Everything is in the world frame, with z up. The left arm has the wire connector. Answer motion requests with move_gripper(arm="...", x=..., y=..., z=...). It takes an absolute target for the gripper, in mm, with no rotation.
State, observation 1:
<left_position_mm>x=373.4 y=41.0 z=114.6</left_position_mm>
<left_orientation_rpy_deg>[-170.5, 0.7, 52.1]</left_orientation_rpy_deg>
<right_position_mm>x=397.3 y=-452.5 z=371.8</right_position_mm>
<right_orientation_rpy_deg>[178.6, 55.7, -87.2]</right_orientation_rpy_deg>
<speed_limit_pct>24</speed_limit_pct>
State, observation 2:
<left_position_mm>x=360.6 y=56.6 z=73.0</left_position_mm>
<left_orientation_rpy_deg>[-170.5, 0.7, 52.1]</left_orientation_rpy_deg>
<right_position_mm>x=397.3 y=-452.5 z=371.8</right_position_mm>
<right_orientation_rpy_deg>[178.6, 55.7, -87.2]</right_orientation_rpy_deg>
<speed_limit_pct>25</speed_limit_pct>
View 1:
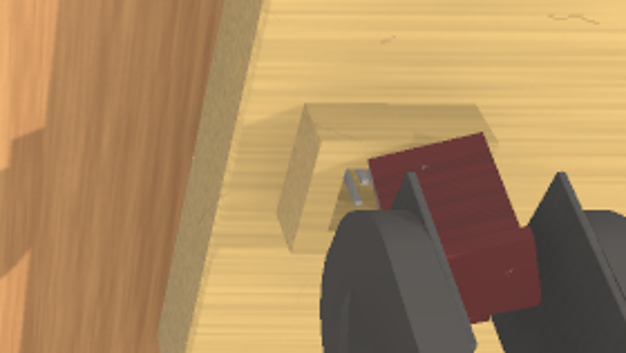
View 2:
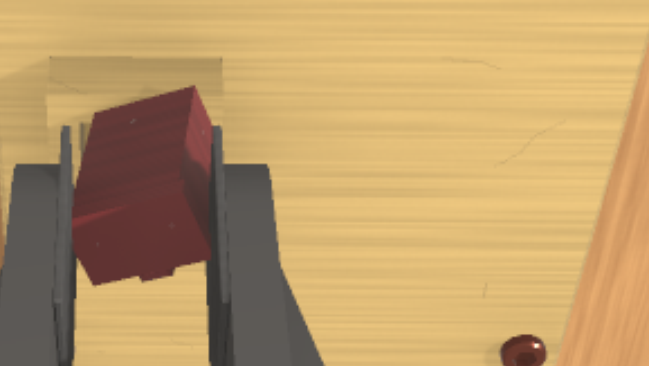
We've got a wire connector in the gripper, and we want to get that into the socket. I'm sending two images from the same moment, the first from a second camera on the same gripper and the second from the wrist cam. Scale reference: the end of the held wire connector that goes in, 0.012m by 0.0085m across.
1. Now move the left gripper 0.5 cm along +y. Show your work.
Now at x=360.6 y=56.6 z=73.0
Move by x=0.0 y=5.0 z=0.0
x: 360.6 + 0.0 = 360.6
y: 56.6 + 5.0 = 61.6
z: 73.0 + 0.0 = 73.0
Final answer: move_gripper(arm="left", x=360.6, y=61.6, z=73.0)
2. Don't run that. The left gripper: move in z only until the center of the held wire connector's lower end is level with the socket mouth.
move_gripper(arm="left", x=360.6, y=56.6, z=71.8)
